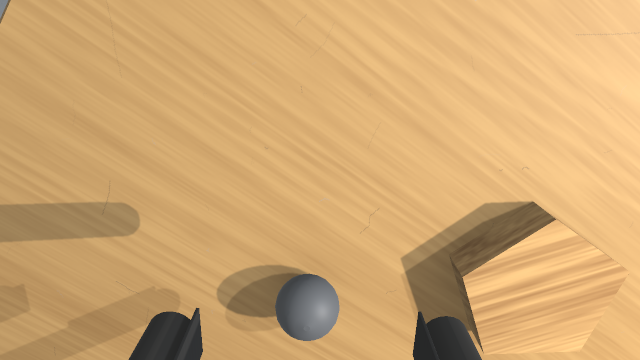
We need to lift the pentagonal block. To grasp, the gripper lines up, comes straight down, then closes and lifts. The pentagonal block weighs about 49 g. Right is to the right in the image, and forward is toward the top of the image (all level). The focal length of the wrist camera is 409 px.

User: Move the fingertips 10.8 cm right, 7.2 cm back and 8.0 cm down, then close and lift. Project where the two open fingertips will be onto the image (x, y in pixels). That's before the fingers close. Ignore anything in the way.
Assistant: (458, 336) and (571, 338)

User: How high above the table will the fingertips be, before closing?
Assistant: 0.8 cm

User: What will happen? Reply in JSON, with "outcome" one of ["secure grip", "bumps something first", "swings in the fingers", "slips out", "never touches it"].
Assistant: {"outcome": "secure grip"}
